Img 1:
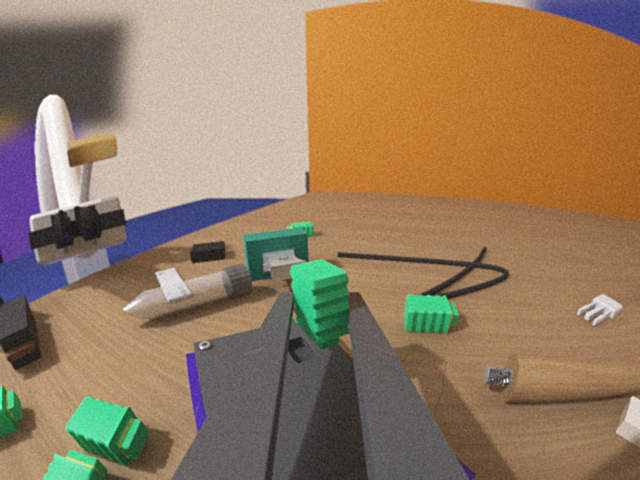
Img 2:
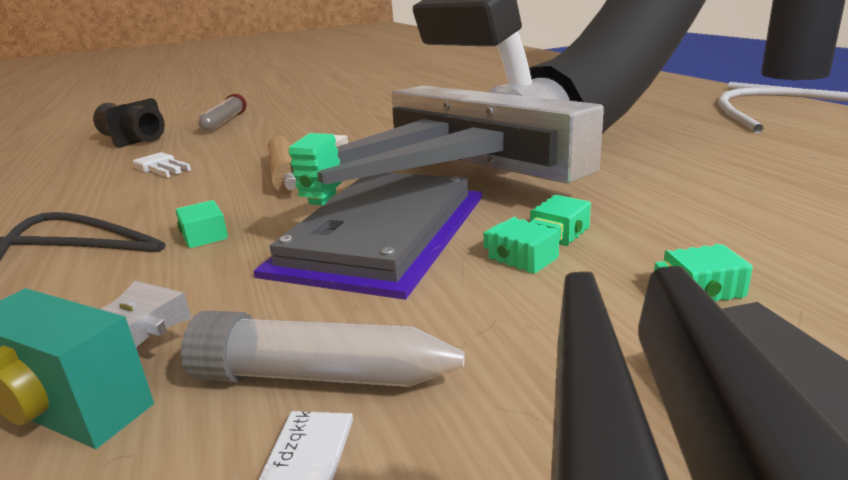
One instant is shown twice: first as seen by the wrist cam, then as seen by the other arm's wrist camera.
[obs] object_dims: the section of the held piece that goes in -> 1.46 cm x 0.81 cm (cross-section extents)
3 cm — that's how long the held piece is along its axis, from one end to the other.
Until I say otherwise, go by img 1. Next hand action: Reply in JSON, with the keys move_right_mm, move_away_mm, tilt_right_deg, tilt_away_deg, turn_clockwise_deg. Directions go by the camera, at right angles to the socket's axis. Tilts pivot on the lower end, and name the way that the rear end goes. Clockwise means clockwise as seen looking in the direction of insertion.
{"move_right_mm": -9.5, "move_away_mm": 6.2, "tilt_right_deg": 2, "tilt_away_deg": -4, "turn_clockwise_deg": 0}
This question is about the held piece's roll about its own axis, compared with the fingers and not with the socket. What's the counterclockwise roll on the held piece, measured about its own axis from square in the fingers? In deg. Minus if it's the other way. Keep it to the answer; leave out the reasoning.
27
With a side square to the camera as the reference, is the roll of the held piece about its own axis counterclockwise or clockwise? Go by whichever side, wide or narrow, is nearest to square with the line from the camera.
Counterclockwise
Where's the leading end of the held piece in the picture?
[322, 338]
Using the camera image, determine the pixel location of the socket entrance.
[299, 348]
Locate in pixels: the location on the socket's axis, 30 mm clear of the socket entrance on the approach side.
[295, 288]
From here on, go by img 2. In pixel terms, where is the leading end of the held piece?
[323, 198]
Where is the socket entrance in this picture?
[327, 226]
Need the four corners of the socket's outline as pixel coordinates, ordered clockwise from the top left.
[308, 233], [326, 219], [345, 220], [328, 235]
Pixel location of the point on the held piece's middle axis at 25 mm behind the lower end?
[313, 150]
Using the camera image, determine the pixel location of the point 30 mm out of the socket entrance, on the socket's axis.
[318, 166]
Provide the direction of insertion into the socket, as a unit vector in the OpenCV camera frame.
[0.06, 0.91, 0.41]
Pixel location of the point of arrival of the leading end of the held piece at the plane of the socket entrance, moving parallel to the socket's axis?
[325, 217]
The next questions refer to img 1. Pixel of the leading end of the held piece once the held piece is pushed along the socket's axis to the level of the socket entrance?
[322, 356]
